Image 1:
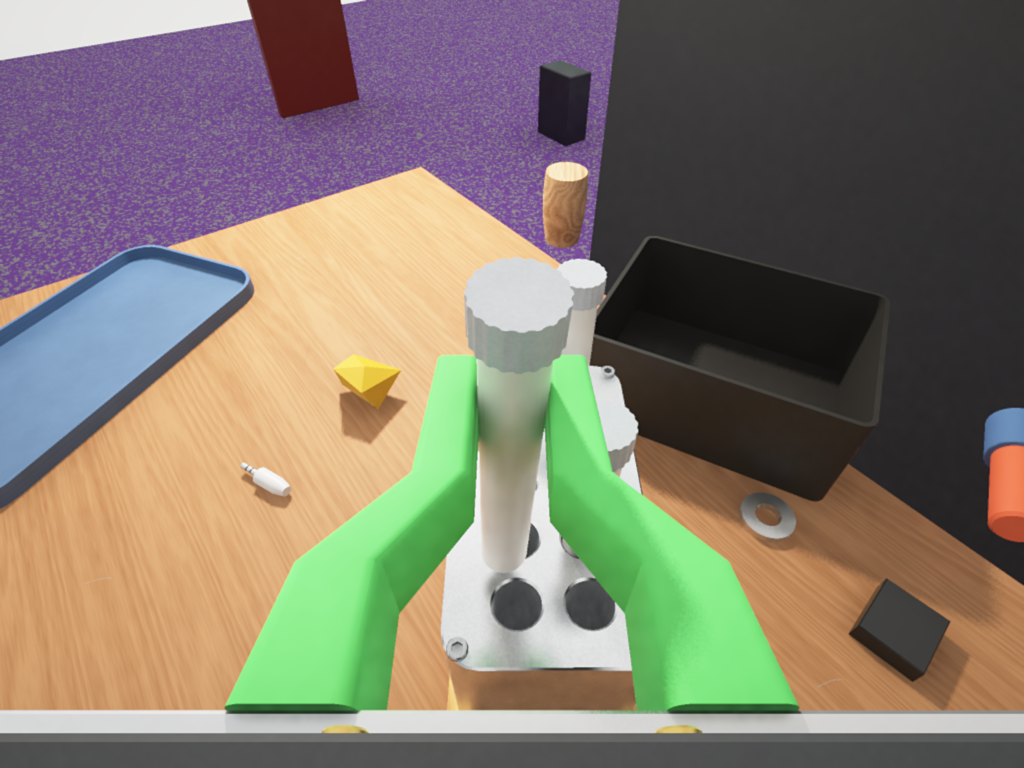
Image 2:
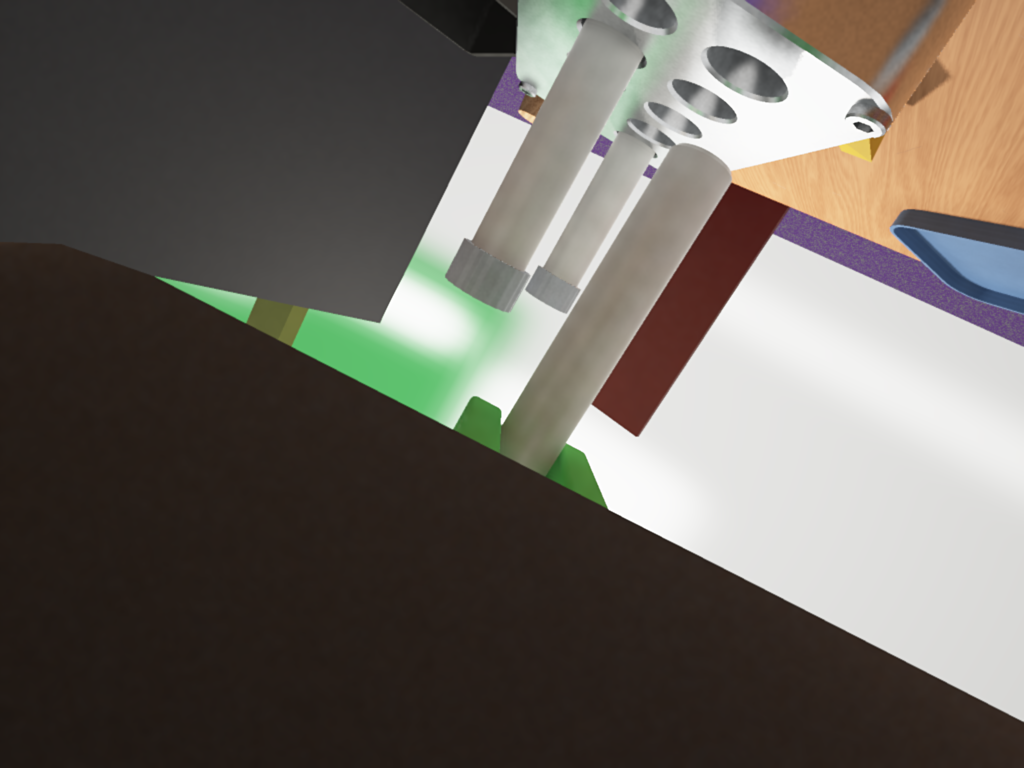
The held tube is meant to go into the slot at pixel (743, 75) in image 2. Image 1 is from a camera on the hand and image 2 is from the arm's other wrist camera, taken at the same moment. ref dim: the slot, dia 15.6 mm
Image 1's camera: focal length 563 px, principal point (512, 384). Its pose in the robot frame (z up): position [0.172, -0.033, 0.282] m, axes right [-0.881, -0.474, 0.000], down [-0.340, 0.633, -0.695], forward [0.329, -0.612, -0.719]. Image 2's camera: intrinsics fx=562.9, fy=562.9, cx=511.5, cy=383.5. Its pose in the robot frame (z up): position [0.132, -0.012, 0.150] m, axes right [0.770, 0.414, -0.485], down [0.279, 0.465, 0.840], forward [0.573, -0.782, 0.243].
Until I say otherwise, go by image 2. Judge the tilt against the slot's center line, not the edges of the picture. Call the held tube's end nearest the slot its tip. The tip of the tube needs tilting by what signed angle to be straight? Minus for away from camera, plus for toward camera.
+6°

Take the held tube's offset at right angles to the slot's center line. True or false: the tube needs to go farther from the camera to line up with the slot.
False

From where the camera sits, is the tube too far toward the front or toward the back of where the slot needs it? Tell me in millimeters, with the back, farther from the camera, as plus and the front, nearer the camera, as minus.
+12 mm
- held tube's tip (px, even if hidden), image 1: (503, 551)
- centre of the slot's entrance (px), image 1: (517, 603)
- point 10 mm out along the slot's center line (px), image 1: (517, 589)
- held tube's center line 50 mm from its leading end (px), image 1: (508, 470)
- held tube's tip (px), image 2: (702, 161)
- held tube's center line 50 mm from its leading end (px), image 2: (571, 373)
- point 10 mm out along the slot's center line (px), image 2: (711, 129)
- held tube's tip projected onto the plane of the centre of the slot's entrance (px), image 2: (739, 101)
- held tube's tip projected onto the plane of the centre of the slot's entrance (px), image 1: (504, 570)

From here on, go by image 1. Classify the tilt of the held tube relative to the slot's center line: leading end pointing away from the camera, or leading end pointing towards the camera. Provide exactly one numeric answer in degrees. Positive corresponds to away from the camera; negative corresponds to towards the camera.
+6

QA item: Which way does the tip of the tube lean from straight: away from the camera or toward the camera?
The tip leans 6° away from the camera.
